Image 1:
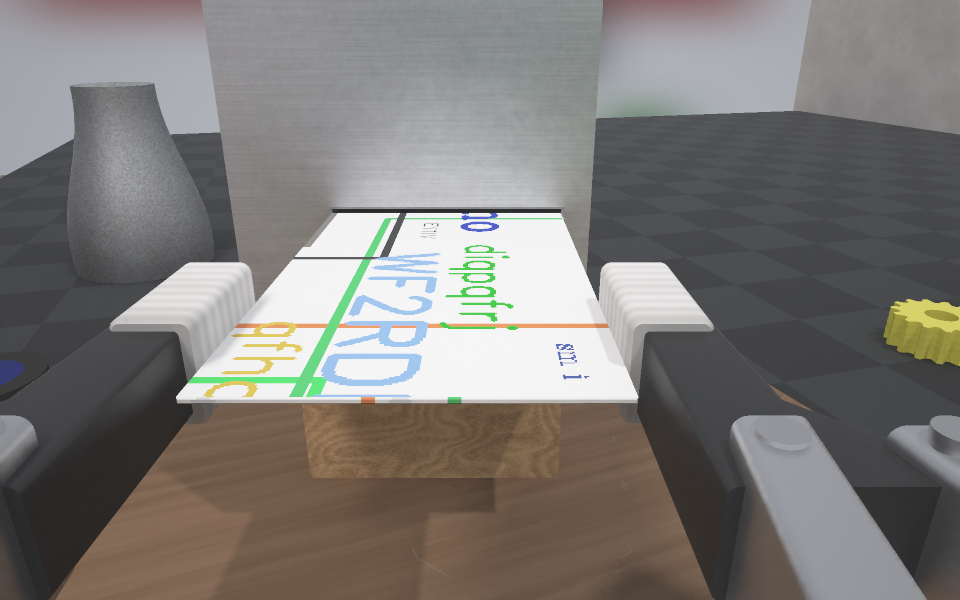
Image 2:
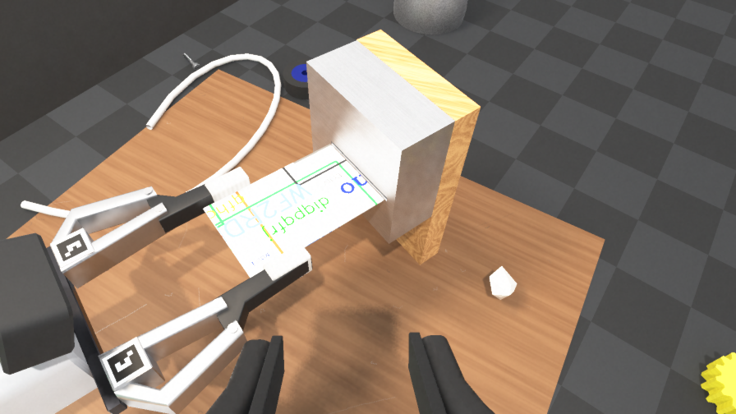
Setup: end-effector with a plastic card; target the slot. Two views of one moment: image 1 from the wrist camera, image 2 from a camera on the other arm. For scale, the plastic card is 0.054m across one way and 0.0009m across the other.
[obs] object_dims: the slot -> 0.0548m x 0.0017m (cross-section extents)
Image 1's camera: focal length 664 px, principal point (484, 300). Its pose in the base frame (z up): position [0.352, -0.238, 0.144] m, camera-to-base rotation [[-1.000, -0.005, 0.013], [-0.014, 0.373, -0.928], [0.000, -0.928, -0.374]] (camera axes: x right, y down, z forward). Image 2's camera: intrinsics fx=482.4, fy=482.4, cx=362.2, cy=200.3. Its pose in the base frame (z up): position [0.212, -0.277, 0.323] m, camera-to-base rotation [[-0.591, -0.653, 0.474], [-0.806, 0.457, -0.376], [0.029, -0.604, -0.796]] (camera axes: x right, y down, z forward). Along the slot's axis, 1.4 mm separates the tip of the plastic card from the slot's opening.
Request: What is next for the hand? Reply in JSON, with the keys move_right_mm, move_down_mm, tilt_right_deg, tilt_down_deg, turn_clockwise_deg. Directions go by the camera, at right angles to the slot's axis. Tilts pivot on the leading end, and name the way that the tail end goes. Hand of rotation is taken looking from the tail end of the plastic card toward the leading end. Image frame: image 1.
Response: {"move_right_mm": 0.0, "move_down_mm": 0.0, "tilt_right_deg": 0, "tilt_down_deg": 0, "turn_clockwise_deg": 0}

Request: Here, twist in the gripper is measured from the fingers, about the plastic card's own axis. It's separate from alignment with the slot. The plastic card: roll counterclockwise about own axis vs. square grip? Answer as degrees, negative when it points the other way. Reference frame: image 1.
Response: 0.0
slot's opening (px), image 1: (446, 213)
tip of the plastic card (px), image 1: (446, 214)
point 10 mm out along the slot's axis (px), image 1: (444, 224)
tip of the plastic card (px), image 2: (355, 170)
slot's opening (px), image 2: (357, 169)
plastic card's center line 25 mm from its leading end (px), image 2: (321, 189)
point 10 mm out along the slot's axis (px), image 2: (344, 177)
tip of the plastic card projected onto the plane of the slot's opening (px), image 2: (357, 169)
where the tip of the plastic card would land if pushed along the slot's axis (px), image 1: (446, 213)
